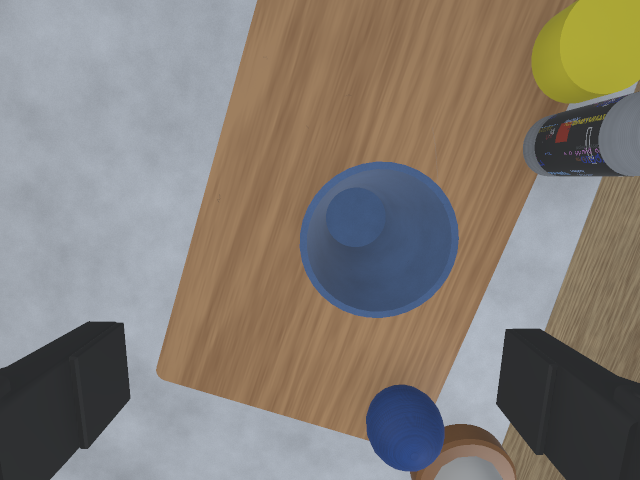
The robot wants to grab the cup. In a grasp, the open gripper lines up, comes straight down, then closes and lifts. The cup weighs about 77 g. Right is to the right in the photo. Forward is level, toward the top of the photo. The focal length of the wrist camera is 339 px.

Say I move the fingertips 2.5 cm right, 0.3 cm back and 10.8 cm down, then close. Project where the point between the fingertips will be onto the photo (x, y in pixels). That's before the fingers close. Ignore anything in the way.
[358, 271]

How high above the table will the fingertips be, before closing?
7.6 cm

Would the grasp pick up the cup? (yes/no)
yes

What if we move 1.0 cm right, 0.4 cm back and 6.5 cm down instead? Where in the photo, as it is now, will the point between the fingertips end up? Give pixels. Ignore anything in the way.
[336, 297]

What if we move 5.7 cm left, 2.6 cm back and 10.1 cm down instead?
[220, 311]

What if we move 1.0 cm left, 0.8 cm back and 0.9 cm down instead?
[283, 373]

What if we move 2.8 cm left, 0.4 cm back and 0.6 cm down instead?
[224, 365]

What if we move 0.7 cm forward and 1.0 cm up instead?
[313, 359]

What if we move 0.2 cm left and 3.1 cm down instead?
[311, 319]

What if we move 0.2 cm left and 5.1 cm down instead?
[310, 300]

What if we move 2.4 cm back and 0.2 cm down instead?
[315, 432]
